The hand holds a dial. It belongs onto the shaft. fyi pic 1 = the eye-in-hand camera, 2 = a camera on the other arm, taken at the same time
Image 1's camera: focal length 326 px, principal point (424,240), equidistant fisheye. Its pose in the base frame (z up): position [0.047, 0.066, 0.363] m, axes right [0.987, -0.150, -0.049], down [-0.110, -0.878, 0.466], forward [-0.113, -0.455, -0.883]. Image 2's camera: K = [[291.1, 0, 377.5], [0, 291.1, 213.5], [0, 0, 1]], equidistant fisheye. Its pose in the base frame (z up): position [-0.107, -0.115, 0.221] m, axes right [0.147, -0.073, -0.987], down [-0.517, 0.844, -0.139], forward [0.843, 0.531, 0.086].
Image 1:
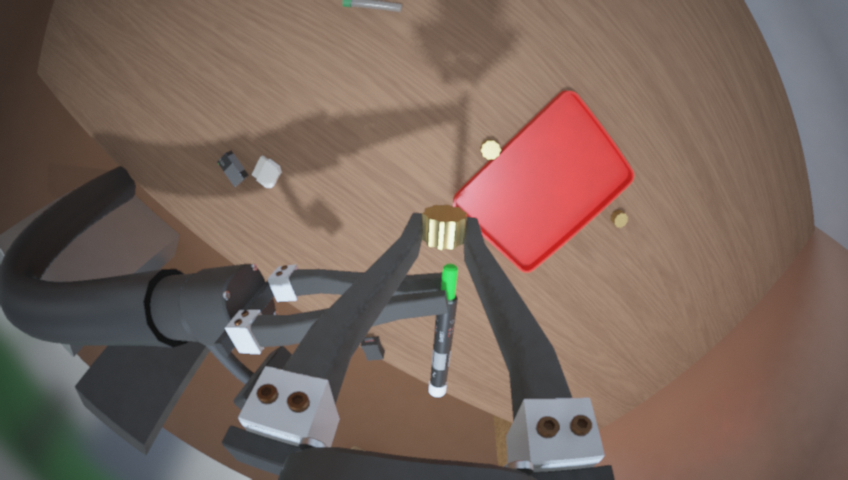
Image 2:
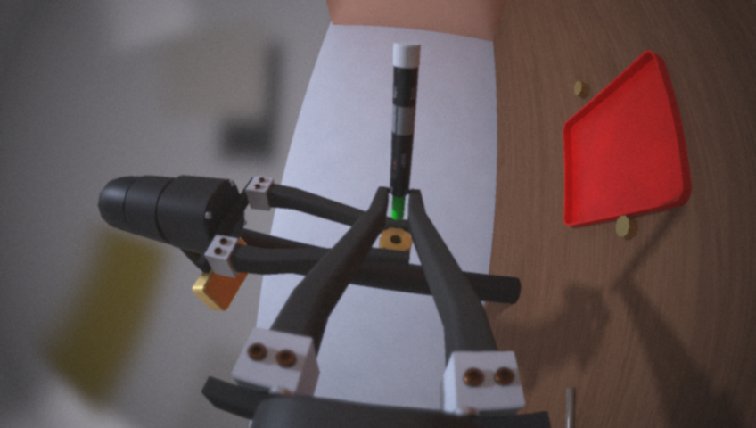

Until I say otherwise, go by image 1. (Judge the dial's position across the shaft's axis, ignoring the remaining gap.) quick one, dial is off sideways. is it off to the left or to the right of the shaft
to the left
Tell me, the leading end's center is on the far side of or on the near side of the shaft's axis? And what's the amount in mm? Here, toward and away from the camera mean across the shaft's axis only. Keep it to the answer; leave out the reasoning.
0 mm
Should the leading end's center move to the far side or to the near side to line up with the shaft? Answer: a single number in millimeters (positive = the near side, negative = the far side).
0
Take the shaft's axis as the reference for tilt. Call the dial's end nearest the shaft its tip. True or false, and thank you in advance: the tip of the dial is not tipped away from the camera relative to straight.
False
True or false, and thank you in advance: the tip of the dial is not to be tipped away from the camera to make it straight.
True
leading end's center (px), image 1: (443,238)
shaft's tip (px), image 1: (450,265)
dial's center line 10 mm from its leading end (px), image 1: (444,219)
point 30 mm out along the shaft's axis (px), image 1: (455,209)
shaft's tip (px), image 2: (397,217)
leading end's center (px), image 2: (396,239)
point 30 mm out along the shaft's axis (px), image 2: (395,249)
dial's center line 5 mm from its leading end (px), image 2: (395,244)
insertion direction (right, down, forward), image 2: [0.00, -0.73, -0.68]
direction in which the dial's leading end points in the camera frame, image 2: [0.06, -0.73, -0.68]
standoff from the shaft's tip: 15 mm
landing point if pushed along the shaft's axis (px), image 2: (397,222)
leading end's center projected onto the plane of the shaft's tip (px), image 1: (441,264)
